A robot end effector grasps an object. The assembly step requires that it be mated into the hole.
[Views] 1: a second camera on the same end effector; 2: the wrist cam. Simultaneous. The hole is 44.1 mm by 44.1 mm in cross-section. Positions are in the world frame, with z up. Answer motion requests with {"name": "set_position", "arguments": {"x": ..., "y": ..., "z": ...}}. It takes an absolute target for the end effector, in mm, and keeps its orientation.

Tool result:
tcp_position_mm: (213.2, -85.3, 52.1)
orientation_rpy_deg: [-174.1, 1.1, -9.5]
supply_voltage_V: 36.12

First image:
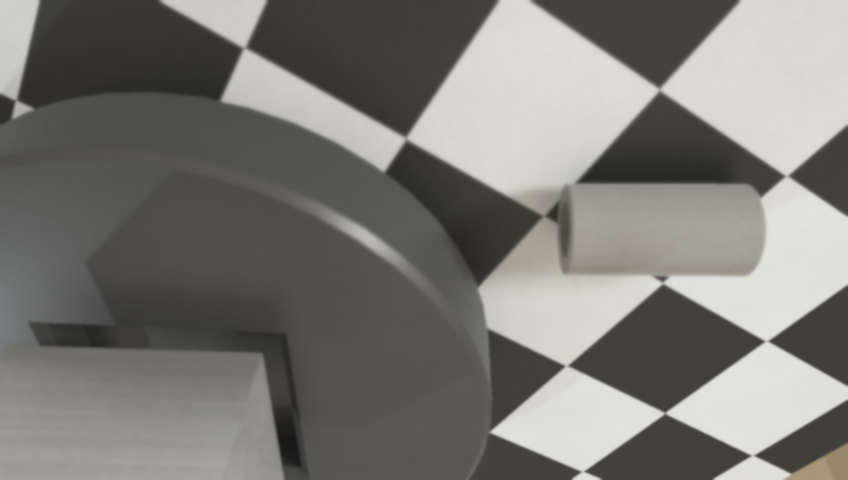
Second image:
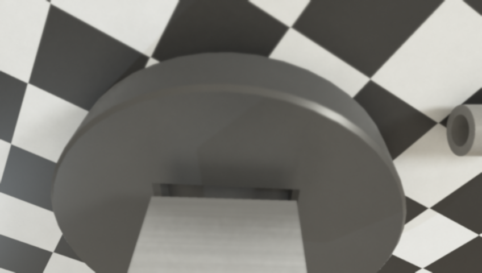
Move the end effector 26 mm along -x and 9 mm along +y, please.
{"name": "set_position", "arguments": {"x": 187.2, "y": -76.3, "z": 52.1}}
